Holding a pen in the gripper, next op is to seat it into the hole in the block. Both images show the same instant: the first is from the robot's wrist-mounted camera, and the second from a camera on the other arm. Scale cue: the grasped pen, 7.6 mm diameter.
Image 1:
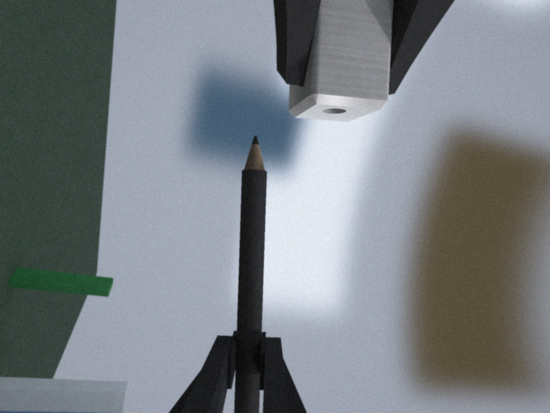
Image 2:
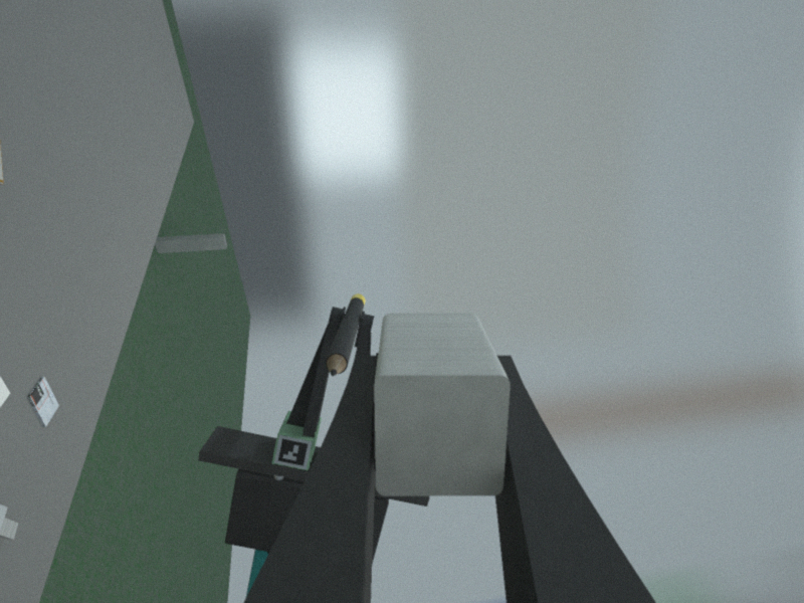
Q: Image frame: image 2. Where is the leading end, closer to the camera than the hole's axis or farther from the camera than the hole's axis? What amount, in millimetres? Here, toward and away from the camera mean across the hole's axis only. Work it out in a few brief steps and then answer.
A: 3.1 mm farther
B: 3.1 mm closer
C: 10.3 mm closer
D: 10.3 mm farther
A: Image 2: leading end at [332, 375], hole at [422, 369]
Image 1: leading end at [255, 136], hole at [334, 111]
Let g be the gap along the axis, d the offset away from image 2's camera, and s the offset to the right in image 2
s ≈ -26.9 mm
In image 2 it looks 1.0 mm out along the axis: 0.41 g - 0.89 d - 0.21 s = 1.0
In image 1 it looks 7.1 mm out along the axis: 0.98 g - 0.2 d + 0.06 s = 7.1
Solving: g = 11.0 mm, d = 10.3 mm
=> D

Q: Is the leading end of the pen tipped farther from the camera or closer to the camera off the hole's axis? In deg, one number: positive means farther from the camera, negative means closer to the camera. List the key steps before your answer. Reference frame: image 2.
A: Leading end at [332, 375]
50 mm back along its center line: [348, 329]
If it were straight, that would be at [349, 324]
The difference has a component of 5.9 px farther from the camera
At about 2.26 px/mm, that's 5.9 / 2.26 = 2.6 mm
Its tail end leans asin(2.6 / 50) = 3° that way, so its leading end points closer to the camera
=> -3

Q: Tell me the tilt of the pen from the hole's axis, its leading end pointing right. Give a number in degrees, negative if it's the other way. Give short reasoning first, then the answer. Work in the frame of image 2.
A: Leading end at [332, 375]
50 mm back along its center line: [348, 329]
If it were straight, that would be at [349, 324]
The difference has a component of 0.6 px left
At about 2.41 px/mm, that's 0.6 / 2.41 = 0.2 mm
Its tail end leans asin(0.2 / 50) = 0° that way
=> 0
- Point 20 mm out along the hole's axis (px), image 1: [331, 170]
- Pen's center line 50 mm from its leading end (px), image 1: [250, 301]
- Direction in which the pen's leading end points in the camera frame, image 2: [0.01, 0.23, -0.97]
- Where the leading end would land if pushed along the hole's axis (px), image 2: [327, 391]
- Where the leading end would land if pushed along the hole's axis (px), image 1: [256, 98]

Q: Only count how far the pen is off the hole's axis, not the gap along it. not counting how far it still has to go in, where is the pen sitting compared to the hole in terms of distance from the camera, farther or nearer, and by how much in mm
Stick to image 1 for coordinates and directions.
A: nearer, 15.0 mm

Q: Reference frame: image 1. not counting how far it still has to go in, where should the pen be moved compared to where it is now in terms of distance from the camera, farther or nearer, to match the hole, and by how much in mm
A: farther, 15.0 mm
